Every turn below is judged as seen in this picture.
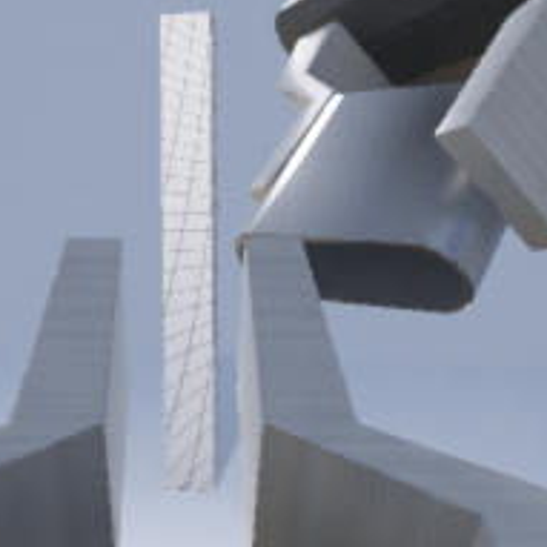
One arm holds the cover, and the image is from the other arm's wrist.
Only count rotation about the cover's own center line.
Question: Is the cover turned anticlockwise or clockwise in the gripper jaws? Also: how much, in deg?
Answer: 18 degrees clockwise

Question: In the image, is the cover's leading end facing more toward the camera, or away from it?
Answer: Toward
